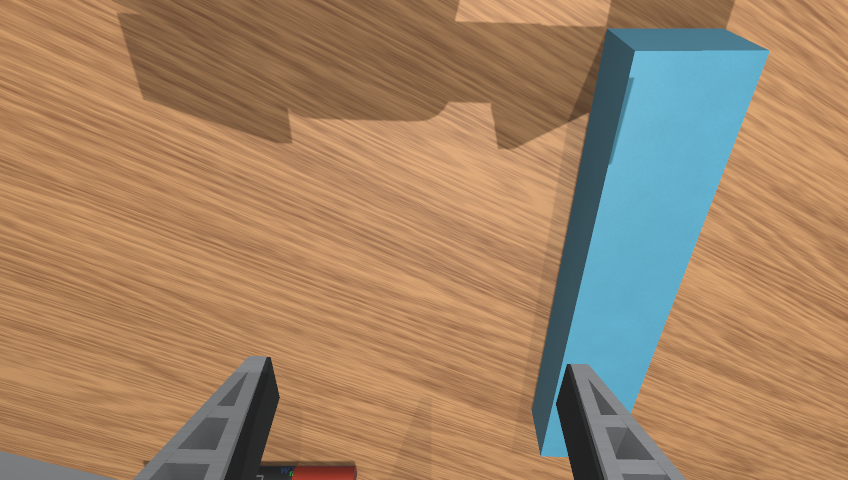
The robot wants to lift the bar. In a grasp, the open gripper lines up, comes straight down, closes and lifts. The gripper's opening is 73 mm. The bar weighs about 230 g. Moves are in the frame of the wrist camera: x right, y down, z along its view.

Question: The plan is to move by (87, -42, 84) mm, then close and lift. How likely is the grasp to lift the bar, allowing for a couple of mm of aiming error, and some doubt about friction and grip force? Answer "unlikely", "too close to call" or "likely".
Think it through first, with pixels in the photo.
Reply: Open fingertips: (539, 224) and (710, 229)
Their height above the table: 10 mm
Way in: clear.
The fingers overlap it by 20 mm from their tips.
Width at the pads: 40 mm
Once gripped, the pads press on it head-on.
Weight: about 230 g
Center of mass: (611, 290), 31 mm horizontally from the middle of where it's gripped
The pads can hold that.
Answer: likely

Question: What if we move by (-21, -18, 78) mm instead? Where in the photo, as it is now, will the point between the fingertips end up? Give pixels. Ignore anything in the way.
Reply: (368, 283)

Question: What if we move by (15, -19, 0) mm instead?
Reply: (475, 306)

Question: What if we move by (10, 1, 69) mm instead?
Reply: (445, 333)

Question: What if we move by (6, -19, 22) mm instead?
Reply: (438, 297)

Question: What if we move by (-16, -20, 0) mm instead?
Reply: (354, 304)

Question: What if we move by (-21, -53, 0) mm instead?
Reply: (335, 173)
